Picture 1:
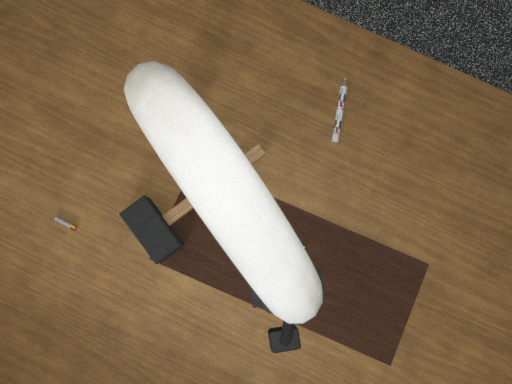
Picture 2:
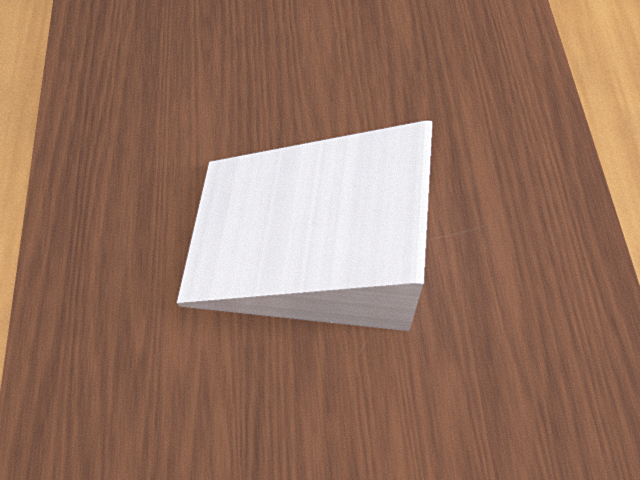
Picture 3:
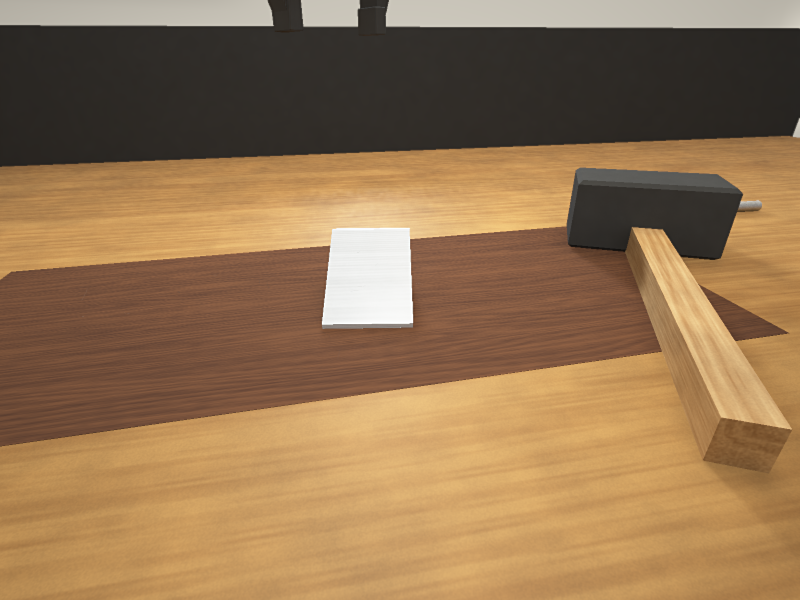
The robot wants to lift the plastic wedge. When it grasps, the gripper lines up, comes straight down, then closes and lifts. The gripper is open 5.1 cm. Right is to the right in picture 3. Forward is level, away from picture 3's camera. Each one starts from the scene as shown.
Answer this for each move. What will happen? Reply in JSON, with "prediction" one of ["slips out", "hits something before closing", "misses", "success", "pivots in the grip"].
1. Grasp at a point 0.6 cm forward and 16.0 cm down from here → {"prediction": "hits something before closing"}
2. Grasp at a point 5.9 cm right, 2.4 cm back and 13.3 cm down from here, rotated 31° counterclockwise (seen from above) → {"prediction": "misses"}
